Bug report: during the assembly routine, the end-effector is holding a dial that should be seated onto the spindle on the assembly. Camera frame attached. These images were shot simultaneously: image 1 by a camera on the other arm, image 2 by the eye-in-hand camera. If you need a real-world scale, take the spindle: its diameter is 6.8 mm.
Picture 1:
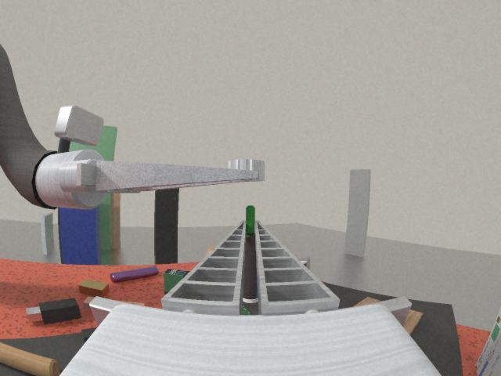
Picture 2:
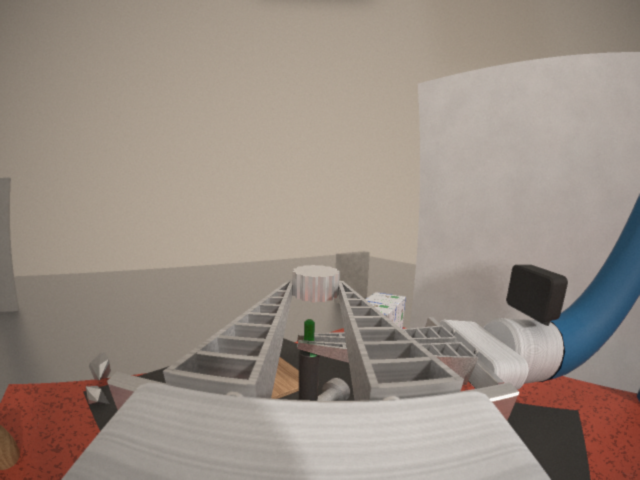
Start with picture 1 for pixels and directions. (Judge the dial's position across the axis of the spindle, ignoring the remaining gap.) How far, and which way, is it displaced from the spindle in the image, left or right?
3.1 mm left

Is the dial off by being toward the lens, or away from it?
Toward the lens, 2.9 mm.

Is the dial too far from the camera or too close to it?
Too close to the camera, by 2.9 mm.
